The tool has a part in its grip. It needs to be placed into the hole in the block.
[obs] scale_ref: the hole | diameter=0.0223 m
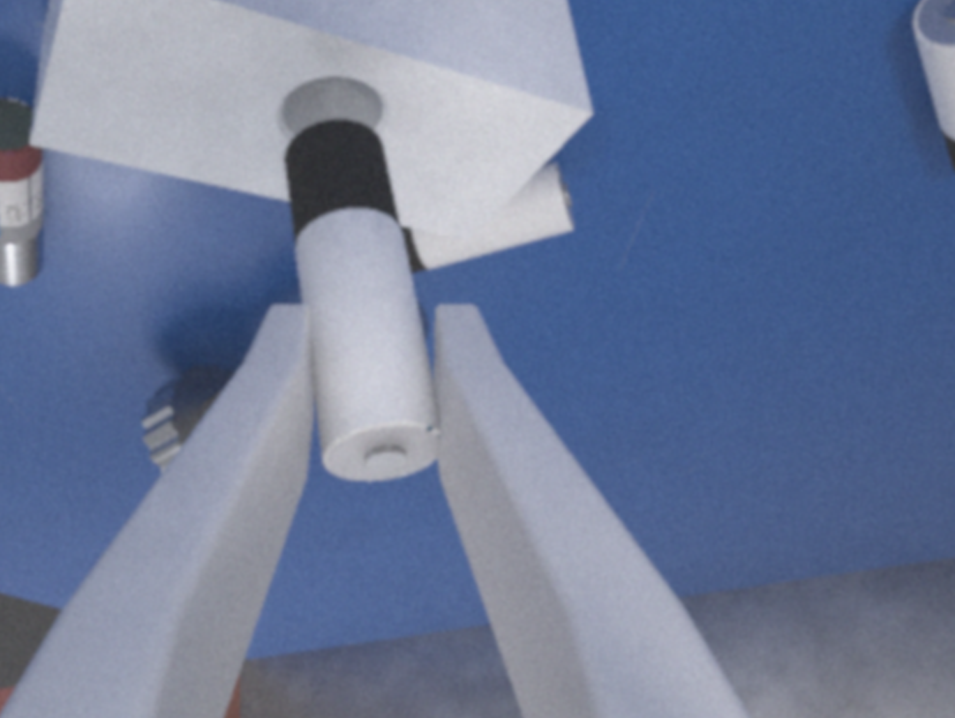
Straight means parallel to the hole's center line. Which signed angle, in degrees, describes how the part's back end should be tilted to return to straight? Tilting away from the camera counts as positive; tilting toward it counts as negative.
+6°
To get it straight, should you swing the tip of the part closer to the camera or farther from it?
closer
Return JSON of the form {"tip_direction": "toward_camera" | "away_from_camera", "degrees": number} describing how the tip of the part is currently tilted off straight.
{"tip_direction": "away_from_camera", "degrees": 6}
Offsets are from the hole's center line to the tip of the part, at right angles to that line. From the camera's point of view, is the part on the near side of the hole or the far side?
The near side.
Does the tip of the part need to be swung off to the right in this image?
Yes.
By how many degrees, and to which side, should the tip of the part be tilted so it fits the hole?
4° to the right
